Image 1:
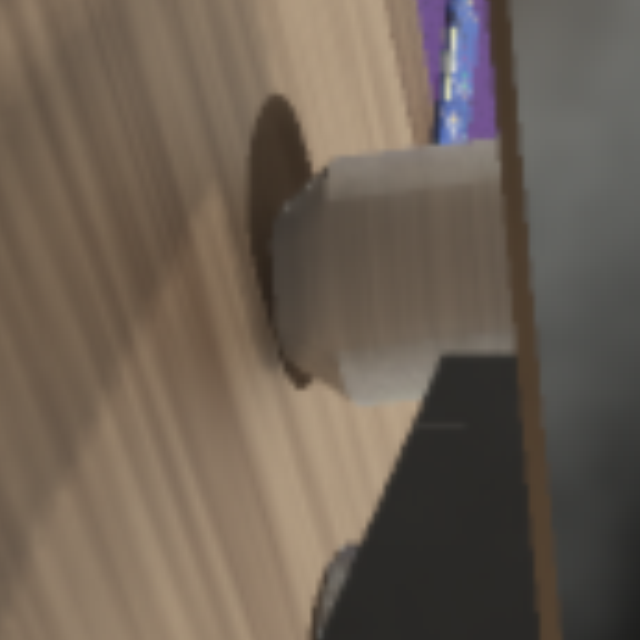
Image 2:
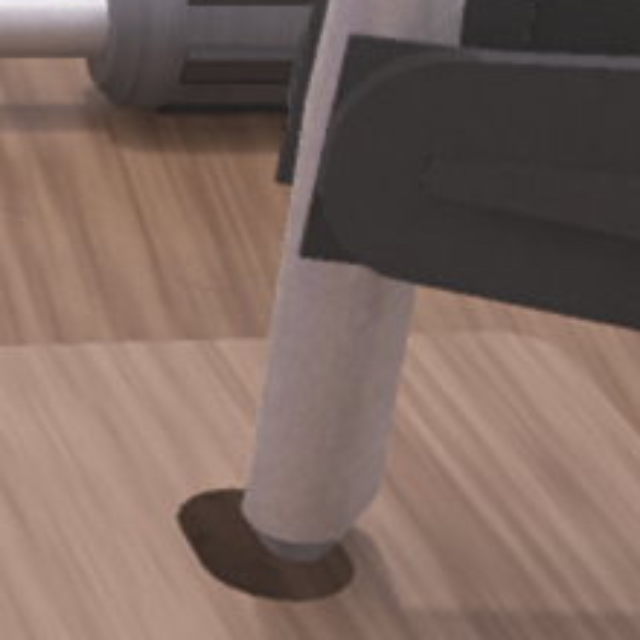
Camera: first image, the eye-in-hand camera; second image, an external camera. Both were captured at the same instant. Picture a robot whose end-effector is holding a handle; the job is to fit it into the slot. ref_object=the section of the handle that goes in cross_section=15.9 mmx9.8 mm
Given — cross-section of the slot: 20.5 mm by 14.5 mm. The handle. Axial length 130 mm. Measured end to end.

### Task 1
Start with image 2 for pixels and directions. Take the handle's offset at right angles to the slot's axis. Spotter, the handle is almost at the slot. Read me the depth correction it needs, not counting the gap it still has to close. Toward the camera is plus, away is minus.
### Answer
+2.1 mm
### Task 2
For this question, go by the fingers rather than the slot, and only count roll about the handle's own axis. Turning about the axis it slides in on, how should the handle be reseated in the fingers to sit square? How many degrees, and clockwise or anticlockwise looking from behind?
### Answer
32 degrees anticlockwise
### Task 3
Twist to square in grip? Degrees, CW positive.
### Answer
-32°
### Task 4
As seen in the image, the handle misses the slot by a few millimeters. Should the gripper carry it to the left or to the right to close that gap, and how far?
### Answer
To the left, 3.5 mm
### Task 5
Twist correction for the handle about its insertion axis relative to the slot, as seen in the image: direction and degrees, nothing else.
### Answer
counterclockwise 44°
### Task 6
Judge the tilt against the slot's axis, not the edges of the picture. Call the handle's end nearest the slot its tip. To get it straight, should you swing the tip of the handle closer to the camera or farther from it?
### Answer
closer
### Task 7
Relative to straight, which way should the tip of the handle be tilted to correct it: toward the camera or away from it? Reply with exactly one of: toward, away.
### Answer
toward
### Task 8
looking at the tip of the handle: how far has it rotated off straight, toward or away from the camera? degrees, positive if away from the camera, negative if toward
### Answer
+4°
